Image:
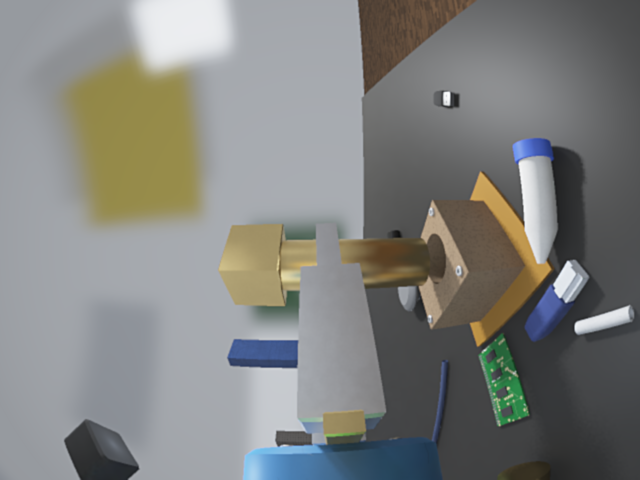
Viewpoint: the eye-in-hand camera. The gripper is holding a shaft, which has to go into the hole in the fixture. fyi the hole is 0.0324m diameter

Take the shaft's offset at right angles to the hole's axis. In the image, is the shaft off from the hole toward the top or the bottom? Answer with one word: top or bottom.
bottom
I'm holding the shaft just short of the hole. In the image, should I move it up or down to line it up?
up
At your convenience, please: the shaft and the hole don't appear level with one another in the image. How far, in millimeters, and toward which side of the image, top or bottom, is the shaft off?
Toward the bottom, 1.3 mm
